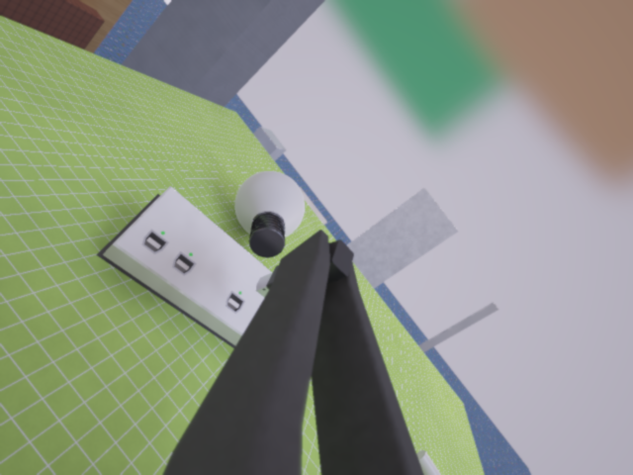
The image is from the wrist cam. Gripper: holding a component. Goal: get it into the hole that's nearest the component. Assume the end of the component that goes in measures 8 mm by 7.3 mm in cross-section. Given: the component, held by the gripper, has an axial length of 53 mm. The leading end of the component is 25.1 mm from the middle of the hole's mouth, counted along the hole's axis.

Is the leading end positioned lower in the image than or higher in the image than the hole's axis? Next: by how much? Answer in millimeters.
higher, 1.9 mm
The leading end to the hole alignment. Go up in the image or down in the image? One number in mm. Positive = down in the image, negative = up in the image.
1.9
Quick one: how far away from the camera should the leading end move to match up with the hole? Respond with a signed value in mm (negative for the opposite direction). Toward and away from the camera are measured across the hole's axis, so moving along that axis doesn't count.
-0.9
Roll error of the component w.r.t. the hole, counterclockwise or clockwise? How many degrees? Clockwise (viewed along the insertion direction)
clockwise, 1°
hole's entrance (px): (234, 302)
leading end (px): (262, 288)
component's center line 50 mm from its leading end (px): (338, 259)
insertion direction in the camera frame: [-0.70, 0.33, 0.63]
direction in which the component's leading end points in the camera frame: [-0.70, 0.33, 0.63]
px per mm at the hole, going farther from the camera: 1.6
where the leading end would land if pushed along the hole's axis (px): (234, 299)
